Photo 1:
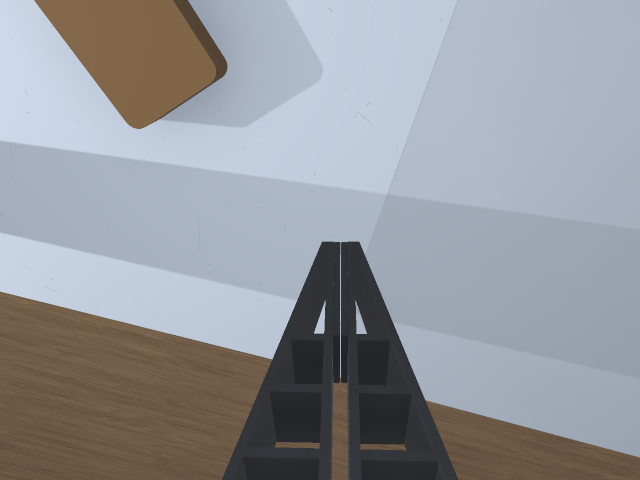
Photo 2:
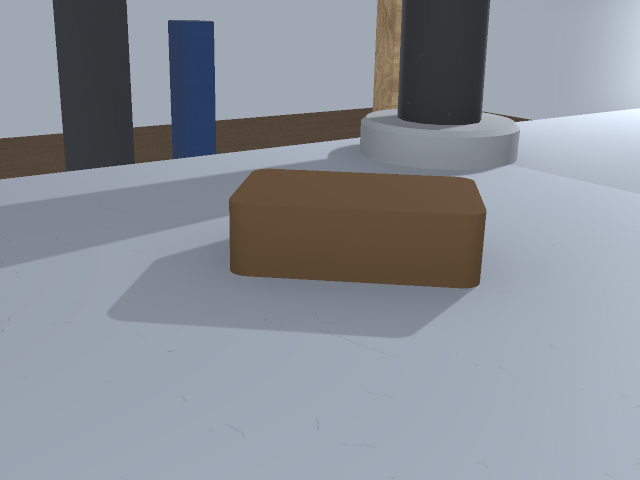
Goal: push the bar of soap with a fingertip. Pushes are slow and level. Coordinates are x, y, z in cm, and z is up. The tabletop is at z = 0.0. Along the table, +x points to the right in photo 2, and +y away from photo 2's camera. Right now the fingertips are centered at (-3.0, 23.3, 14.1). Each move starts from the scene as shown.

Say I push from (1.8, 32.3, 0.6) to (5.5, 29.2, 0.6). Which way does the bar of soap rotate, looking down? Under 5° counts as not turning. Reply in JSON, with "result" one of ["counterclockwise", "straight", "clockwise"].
{"result": "straight"}

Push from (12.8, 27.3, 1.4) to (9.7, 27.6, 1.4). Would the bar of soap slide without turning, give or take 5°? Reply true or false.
true

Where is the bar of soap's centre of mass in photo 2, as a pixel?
(357, 223)

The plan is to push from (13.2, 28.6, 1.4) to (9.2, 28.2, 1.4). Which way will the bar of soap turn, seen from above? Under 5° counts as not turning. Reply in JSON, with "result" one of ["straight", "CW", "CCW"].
{"result": "straight"}

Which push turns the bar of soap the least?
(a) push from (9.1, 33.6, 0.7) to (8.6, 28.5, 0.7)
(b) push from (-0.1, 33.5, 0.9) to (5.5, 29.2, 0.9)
(b)
